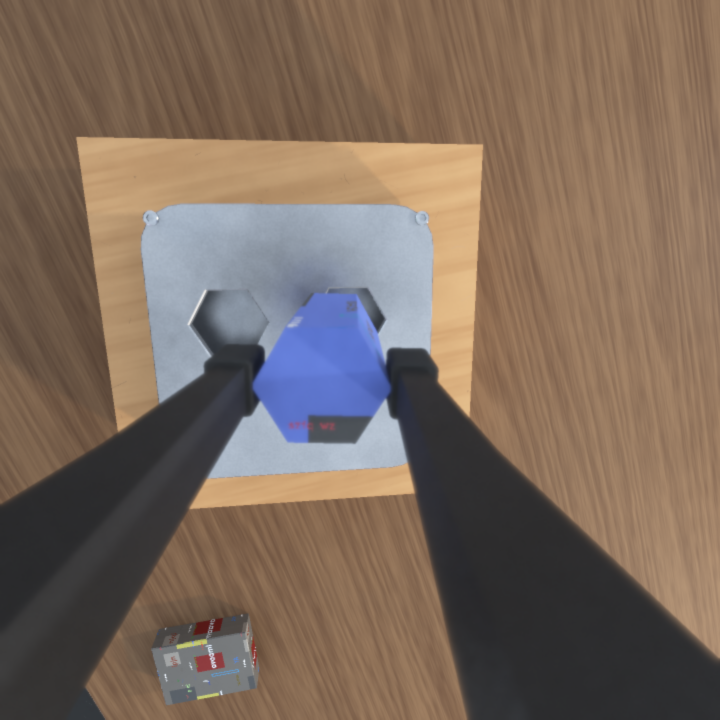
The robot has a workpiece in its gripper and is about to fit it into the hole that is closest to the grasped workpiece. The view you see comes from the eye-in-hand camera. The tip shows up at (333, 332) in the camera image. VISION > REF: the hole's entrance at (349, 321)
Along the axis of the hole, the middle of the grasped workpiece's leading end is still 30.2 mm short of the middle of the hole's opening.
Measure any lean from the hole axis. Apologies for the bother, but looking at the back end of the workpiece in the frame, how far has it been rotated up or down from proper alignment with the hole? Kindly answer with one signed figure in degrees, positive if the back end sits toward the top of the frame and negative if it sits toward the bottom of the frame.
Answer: -2°
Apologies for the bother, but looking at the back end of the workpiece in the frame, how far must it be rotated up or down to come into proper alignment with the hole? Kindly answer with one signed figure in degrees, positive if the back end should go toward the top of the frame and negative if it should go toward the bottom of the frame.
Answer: +2°
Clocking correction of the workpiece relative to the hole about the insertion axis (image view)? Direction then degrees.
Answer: CCW 2 deg
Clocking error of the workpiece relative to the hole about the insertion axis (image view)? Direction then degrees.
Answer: CW 2 deg
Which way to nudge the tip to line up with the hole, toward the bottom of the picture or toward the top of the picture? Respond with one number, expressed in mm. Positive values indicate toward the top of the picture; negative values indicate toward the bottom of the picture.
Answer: -0.5
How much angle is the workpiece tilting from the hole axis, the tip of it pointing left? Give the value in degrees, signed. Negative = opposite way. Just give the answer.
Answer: -6
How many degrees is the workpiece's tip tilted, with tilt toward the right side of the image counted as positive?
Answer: 6°
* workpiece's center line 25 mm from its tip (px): (329, 349)
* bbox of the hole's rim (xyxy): [313, 287, 384, 353]
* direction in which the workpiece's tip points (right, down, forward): [-0.01, -0.26, 0.96]
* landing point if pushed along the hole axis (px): (329, 320)
